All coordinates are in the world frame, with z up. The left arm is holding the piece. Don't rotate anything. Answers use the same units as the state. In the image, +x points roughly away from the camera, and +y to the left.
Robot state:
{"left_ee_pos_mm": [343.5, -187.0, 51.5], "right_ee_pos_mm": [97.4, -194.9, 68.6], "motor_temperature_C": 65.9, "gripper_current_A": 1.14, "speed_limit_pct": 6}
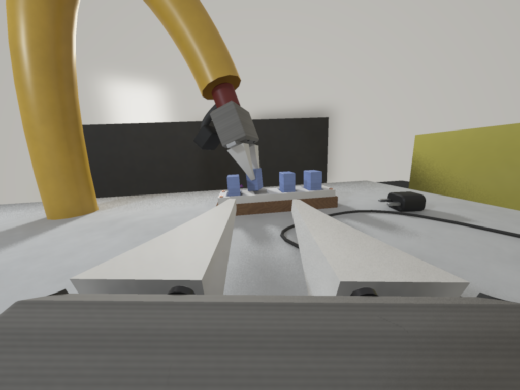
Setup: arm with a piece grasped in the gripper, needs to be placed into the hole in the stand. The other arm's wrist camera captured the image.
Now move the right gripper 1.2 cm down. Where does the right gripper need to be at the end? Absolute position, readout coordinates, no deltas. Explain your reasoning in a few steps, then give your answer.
Now at [97.4, -194.9, 68.6]
Move by [0.0, 0.0, -12.0]
x: 97.4 + 0.0 = 97.4
y: -194.9 + 0.0 = -194.9
z: 68.6 - 12.0 = 56.6
=> [97.4, -194.9, 56.6]
